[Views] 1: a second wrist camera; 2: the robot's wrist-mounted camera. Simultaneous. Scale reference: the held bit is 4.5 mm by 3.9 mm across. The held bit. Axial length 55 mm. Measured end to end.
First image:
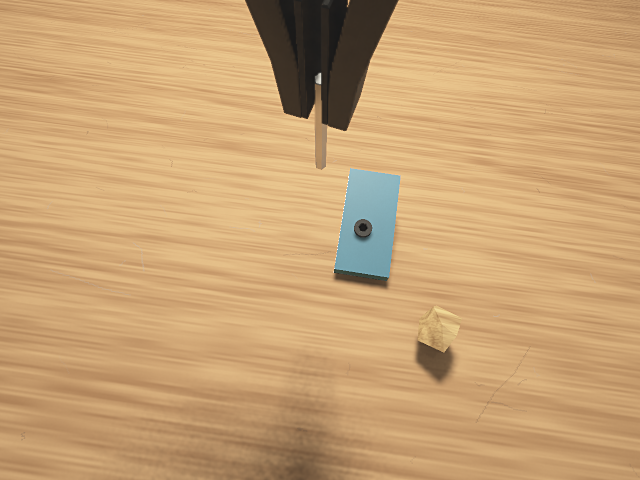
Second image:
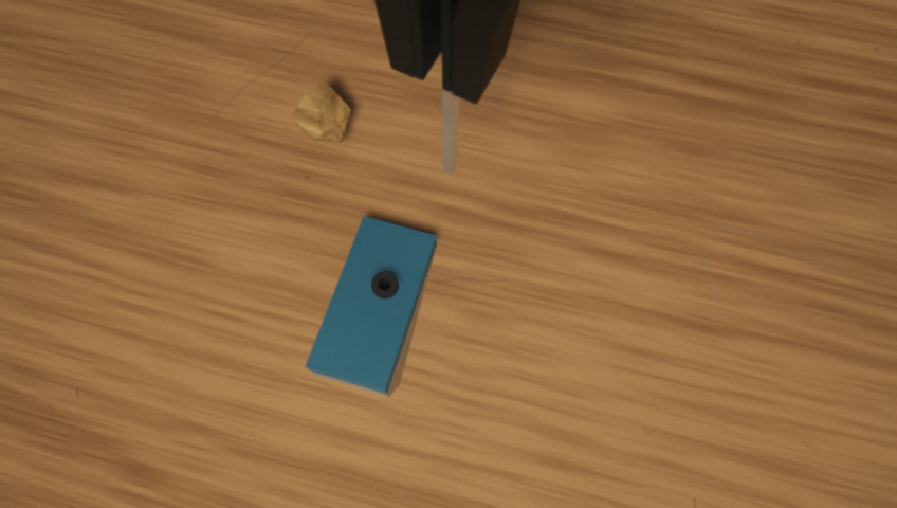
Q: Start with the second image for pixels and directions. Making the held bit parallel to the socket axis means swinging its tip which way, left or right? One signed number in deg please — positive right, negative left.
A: 0
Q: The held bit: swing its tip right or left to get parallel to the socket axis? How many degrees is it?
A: 0°
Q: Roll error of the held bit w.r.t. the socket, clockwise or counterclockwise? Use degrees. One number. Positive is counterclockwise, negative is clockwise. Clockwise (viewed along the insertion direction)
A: -10
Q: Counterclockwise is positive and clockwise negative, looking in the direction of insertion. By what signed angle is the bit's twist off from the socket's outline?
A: -10°
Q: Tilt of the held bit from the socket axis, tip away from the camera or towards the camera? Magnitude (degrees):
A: 3° towards
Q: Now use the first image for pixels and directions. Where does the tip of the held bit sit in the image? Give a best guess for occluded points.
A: [320, 165]
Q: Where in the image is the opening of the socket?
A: [363, 227]
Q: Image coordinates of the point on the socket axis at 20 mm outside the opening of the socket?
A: [366, 215]
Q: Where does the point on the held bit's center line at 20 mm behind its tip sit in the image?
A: [320, 140]
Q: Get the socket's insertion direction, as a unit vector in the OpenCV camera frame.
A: [0.00, 0.32, 0.95]
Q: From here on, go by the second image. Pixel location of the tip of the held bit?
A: [450, 168]
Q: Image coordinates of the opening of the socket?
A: [384, 283]
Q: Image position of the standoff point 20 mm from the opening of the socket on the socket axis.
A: [379, 264]
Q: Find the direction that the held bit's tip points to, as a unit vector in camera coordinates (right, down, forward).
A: [0.00, 0.43, 0.90]
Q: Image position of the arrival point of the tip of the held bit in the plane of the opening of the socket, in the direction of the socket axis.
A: [449, 279]
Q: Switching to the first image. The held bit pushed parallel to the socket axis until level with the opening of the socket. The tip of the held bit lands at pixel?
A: [320, 235]
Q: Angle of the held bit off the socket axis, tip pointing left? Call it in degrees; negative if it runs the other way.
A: 1
